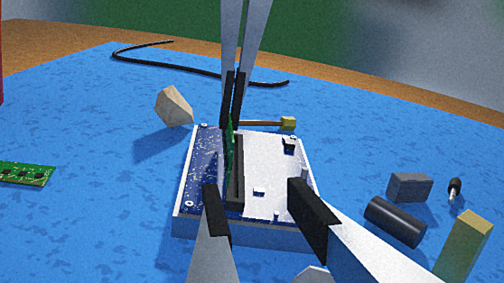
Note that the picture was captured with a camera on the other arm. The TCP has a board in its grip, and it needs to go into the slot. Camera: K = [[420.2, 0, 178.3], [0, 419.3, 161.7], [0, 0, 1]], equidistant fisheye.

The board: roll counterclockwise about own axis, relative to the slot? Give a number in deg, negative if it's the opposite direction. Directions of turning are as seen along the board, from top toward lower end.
3
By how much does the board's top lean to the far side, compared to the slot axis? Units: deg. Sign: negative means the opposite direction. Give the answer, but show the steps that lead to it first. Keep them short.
If it were straight, the board would be seen about 64° from end-on
It's seen about 67° from end-on
Its top leans 67 - 64 = 3° to the far side, so its lower end points to the near side
Answer: 3
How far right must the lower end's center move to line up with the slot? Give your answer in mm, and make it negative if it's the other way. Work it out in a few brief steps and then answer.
Lower end at [224, 156], slot at [235, 161]
Gap along the axis ≈ 4.4 mm
Pushed straight in, it lands at [223, 161]
Its miss has a component of 12.1 px left
Scale that way ≈ 1.38 px/mm
Offset = 12.1 / 1.38 = 8.8 mm
Answer: 8.8
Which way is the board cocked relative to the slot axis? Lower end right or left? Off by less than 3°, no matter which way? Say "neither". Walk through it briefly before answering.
Lower end at [224, 156]
30 mm back along its center line: [229, 116]
If it were straight, that would be at [230, 117]
The difference has a component of 0.8 px left
At about 1.45 px/mm, that's 0.8 / 1.45 = 0.6 mm
Its top leans asin(0.6 / 30) = 1° that way, so its lower end points right
Answer: neither
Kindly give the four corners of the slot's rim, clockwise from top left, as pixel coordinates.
[233, 135], [237, 135], [238, 197], [233, 196]
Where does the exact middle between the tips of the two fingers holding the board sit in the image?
[227, 126]
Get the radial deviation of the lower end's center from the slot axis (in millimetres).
9.1 mm
